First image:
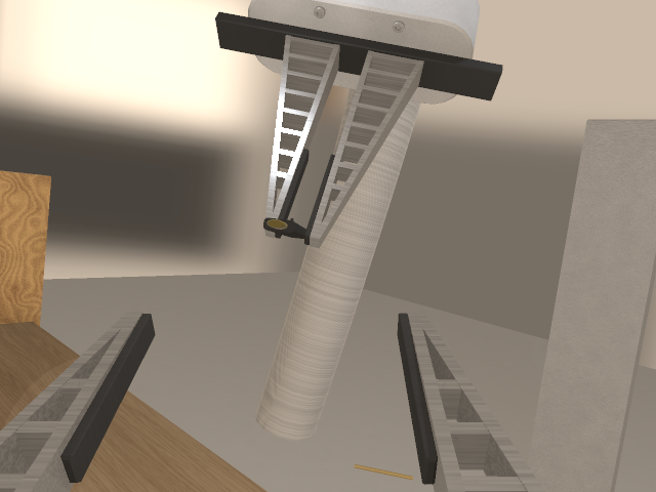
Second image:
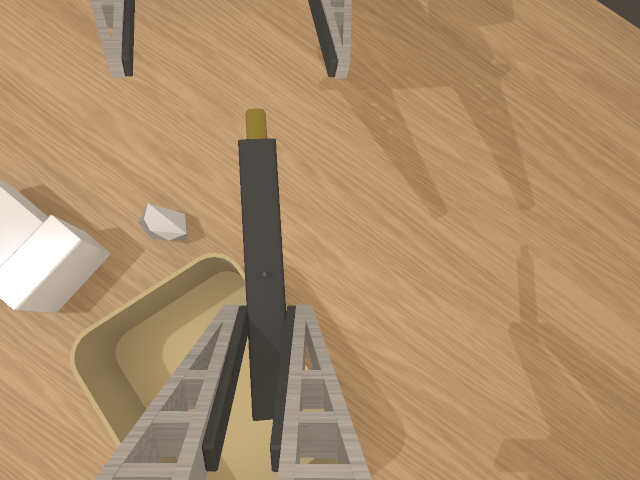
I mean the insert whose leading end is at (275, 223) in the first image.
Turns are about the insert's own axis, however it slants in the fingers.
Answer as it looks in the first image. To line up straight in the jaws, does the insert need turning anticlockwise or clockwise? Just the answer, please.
clockwise
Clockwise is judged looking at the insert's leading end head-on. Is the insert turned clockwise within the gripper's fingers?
no
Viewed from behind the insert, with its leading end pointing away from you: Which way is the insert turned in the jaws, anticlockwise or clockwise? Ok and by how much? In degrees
7° clockwise
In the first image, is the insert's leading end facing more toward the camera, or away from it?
toward
